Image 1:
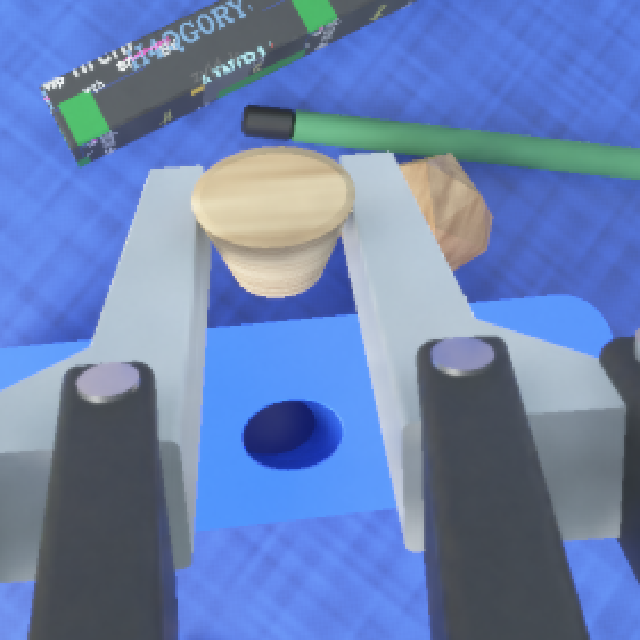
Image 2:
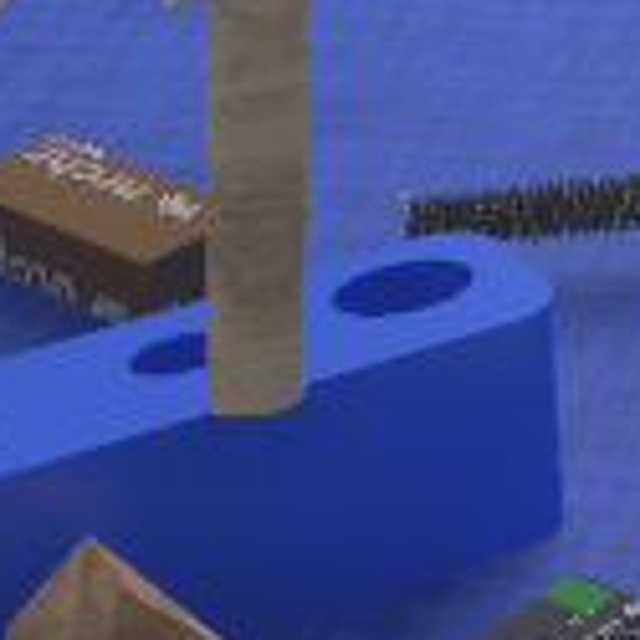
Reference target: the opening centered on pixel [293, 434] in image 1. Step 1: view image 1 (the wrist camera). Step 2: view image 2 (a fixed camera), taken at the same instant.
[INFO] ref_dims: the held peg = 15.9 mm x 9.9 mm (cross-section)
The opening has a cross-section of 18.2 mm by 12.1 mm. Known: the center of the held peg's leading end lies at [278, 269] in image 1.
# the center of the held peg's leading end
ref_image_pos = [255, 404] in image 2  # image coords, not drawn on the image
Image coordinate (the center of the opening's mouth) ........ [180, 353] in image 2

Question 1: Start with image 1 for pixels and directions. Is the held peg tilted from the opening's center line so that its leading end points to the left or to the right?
right

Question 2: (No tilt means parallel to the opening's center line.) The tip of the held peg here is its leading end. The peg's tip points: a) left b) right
b

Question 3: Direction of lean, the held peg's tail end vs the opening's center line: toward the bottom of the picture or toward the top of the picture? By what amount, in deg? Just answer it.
down, 1 degree

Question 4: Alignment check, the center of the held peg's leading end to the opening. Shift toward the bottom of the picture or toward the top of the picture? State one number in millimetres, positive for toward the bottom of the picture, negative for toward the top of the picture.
29

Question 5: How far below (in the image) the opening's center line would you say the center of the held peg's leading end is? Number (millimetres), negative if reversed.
-29

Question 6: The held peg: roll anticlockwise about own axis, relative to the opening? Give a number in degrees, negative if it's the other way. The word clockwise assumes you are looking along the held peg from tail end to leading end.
-2
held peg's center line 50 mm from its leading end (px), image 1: [276, 242]
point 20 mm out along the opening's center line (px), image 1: [306, 440]
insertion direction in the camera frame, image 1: [-0.09, 0.22, 0.97]
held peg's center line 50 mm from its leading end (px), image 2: [257, 108]
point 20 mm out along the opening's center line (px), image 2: [169, 244]
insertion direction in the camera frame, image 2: [0.10, 0.90, 0.42]
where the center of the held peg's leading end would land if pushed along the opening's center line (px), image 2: [258, 430]
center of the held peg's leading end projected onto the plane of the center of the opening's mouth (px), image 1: [276, 272]
